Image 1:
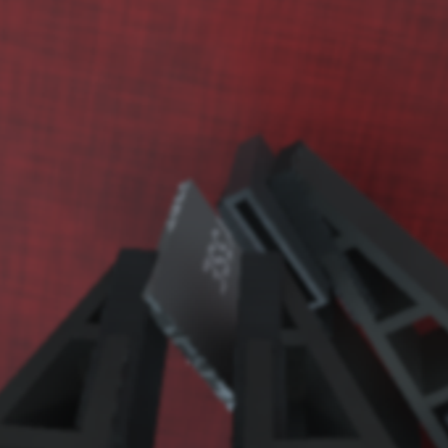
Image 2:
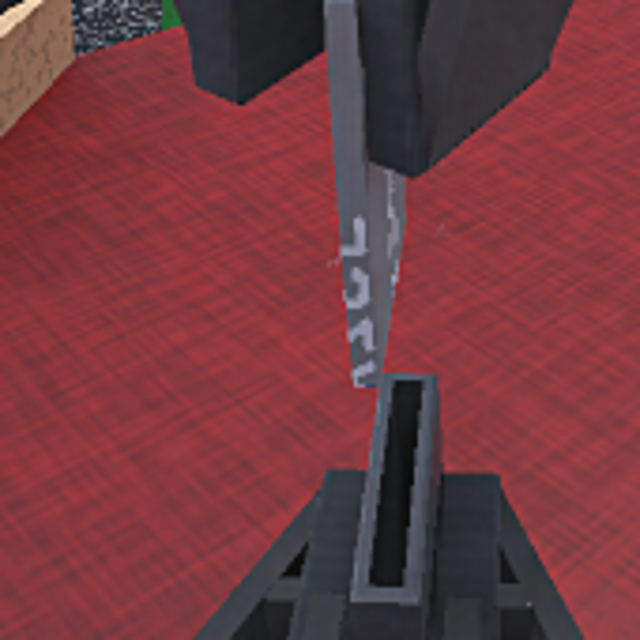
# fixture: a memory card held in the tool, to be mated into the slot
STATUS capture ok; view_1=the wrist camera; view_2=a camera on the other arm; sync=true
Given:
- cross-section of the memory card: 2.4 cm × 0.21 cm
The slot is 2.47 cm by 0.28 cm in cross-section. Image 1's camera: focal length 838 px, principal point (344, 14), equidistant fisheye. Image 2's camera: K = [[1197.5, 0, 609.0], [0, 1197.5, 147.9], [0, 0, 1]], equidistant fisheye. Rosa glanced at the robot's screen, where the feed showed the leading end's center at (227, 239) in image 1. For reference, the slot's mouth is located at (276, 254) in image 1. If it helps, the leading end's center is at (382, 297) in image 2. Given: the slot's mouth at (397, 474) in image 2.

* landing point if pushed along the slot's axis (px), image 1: (233, 209)
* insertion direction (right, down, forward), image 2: [-0.05, 0.88, 0.48]
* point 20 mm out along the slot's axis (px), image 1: (268, 321)
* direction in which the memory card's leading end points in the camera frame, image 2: [-0.05, 0.88, 0.48]
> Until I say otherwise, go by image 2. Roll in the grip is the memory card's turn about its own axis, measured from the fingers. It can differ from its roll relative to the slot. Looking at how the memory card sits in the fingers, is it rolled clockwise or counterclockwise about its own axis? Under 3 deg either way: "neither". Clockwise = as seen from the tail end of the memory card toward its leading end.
counterclockwise
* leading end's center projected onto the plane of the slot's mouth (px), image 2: (388, 386)
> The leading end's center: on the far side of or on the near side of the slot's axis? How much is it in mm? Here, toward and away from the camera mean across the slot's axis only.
11.4 mm to the far side
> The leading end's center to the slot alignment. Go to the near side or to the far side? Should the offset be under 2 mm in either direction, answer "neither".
near side
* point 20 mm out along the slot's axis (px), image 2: (382, 278)
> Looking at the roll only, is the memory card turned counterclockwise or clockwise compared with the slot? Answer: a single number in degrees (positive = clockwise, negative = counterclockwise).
0
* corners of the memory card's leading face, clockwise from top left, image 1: (180, 184), (191, 178), (271, 290), (261, 295)
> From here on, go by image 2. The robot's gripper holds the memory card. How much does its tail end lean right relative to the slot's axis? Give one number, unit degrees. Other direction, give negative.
0
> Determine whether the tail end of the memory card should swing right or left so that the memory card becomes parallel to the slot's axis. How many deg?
0 deg
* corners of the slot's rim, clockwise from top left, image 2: (393, 379), (423, 380), (403, 587), (367, 586)
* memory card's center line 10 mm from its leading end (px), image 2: (375, 198)
